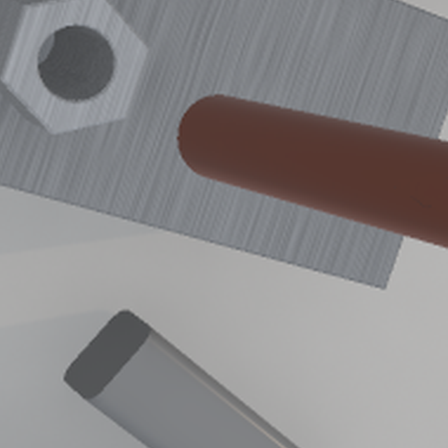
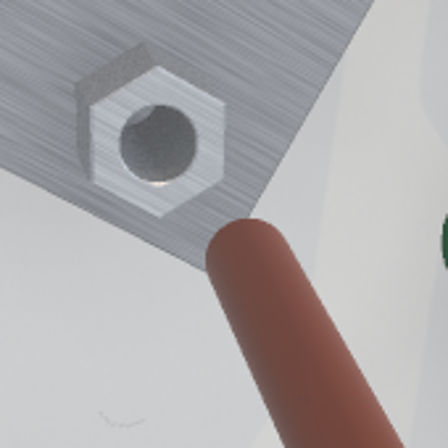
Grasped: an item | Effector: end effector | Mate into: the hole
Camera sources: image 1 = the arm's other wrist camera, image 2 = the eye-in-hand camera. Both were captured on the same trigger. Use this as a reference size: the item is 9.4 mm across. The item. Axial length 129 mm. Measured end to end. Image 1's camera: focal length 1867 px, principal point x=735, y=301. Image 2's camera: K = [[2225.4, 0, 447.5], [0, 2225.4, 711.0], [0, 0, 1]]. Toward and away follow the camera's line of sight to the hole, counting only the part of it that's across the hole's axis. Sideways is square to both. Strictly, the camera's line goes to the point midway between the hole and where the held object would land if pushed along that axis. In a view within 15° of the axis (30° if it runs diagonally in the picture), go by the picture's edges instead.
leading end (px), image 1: x=218, y=137
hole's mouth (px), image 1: x=77, y=63
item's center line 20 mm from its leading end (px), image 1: x=299, y=157
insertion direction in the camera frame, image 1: [-0.59, -0.26, 0.76]
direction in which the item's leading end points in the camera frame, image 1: [-0.63, -0.17, 0.76]
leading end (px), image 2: x=248, y=260
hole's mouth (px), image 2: x=158, y=144
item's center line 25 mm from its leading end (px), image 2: x=285, y=334
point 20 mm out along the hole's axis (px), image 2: x=190, y=195
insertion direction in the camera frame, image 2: [-0.30, -0.50, 0.81]
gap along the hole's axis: 45.2 mm
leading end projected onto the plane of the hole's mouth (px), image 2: x=168, y=138
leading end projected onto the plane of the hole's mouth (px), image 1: x=84, y=71

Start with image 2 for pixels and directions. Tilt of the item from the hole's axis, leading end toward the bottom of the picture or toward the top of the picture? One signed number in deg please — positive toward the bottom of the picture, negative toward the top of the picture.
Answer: 3.2

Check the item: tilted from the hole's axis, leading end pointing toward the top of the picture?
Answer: no

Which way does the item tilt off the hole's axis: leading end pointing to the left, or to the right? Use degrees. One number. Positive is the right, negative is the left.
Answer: 4.1

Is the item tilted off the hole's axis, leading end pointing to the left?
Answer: no

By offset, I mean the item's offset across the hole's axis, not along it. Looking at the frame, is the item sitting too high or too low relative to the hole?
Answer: Too high

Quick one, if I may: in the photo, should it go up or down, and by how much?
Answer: Down, 0.7 mm

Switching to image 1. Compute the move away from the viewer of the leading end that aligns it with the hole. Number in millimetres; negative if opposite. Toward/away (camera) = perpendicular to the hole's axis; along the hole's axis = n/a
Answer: -1.3

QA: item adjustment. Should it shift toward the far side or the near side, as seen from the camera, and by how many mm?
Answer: Near side, 1.3 mm
